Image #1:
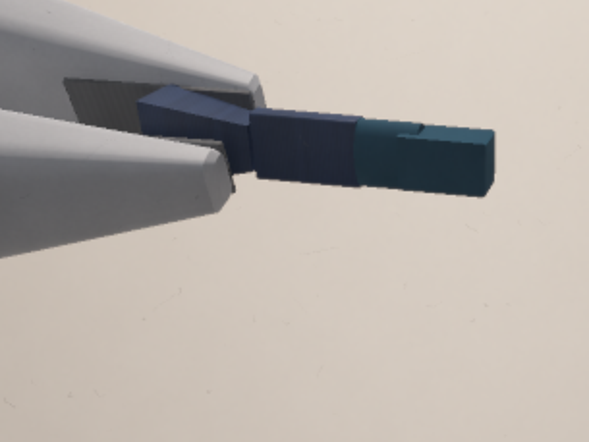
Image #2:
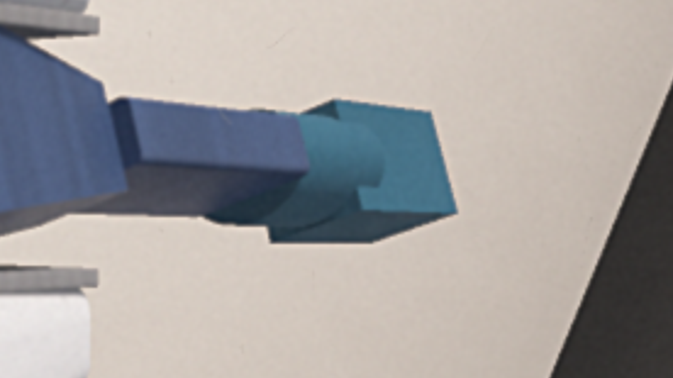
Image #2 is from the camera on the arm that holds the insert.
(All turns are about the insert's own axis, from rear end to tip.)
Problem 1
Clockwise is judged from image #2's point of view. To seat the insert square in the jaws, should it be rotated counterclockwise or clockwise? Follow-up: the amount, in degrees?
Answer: Clockwise, 18°
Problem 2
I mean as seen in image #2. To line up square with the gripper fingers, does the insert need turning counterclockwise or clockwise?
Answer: Clockwise
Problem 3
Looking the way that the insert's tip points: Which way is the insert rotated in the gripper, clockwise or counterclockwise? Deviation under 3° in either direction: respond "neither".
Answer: Counterclockwise
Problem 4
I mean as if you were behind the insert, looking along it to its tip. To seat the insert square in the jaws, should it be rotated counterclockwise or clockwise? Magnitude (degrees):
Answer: Clockwise, 18°
